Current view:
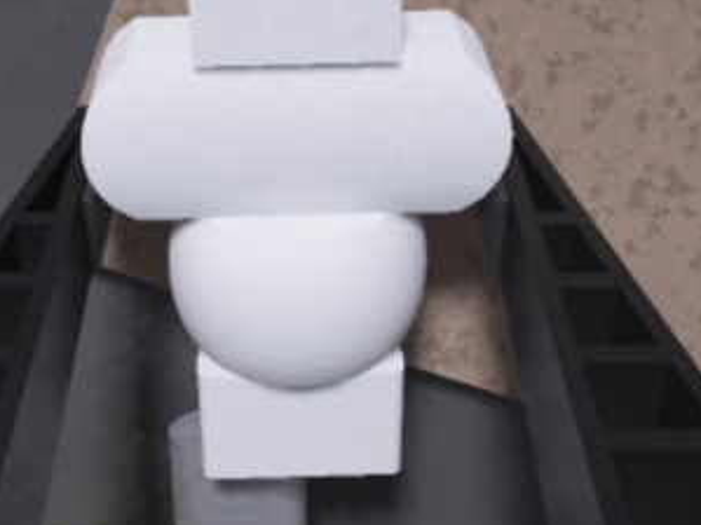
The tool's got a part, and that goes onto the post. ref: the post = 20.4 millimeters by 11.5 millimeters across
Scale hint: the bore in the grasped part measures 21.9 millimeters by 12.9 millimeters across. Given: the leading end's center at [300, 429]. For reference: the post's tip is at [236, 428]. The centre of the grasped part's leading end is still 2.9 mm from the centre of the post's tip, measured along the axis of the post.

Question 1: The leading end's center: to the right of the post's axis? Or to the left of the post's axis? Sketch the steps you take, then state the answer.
Leading end at [300, 429], post at [236, 428]
Gap along the axis ≈ 2.9 mm
Pushed straight on, it lands at [300, 445]
Its miss has a component of 63.6 px to the right
Scale that way ≈ 6.73 px/mm
Offset = 63.6 / 6.73 = 9.5 mm
Answer: Right

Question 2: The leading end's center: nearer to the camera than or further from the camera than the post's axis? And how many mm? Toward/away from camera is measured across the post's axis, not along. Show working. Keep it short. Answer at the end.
Leading end at [300, 429], post at [236, 428]
Gap along the axis ≈ 2.9 mm
Pushed straight on, it lands at [300, 445]
Its miss has a component of 20.3 px nearer to the camera
Scale that way ≈ 4.33 px/mm
Offset = 20.3 / 4.33 = 4.7 mm
Answer: Nearer, 4.7 mm

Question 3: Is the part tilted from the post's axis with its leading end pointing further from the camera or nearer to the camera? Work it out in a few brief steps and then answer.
Leading end at [300, 429]
50 mm back along its center line: [296, 132]
If it were straight, that would be at [292, 114]
The difference has a component of 16.4 px nearer to the camera
At about 3.06 px/mm, that's 16.4 / 3.06 = 5.4 mm
Its back end leans asin(5.4 / 50) = 6° that way, so its leading end points further from the camera
Answer: Further
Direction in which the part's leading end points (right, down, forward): [0.01, 0.90, 0.43]
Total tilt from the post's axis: 6°
